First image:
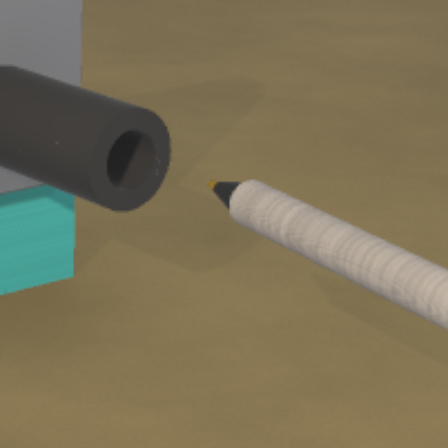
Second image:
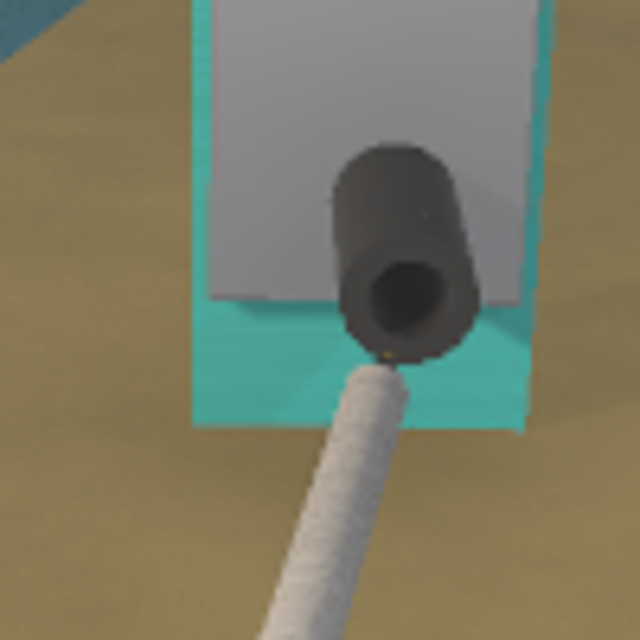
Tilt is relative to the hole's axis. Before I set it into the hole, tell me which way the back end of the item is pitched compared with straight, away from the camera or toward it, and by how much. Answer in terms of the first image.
Toward the camera by 9°
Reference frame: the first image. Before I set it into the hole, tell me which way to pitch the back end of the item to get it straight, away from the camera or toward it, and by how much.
Away from the camera by 9°
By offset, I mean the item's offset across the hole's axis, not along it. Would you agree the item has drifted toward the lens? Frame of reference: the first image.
Yes
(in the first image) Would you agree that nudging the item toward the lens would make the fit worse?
Yes
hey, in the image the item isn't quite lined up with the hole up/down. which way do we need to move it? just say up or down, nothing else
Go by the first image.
down
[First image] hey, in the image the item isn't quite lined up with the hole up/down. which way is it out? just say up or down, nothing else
up
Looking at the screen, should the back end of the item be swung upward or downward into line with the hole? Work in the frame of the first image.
upward
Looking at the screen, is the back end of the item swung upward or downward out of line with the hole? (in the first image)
downward
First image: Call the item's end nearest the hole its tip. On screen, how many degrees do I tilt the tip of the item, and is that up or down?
4°, down
